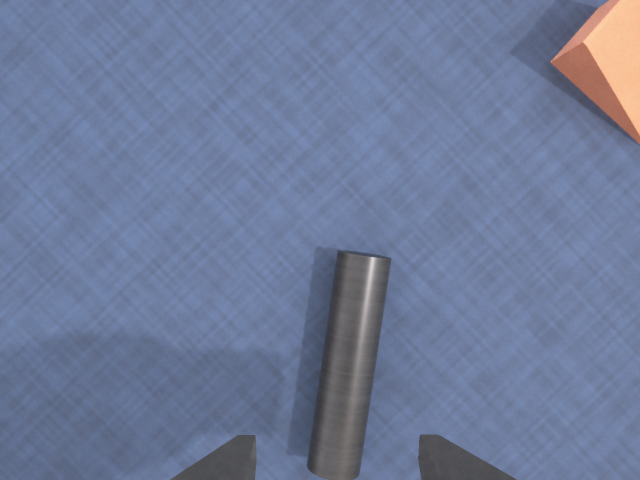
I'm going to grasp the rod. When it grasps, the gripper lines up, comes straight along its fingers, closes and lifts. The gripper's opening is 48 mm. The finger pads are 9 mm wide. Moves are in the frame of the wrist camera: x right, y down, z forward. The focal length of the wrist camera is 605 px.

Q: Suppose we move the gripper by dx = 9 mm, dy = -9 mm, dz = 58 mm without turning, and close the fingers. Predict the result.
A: It slips out of the fingers as they lift.
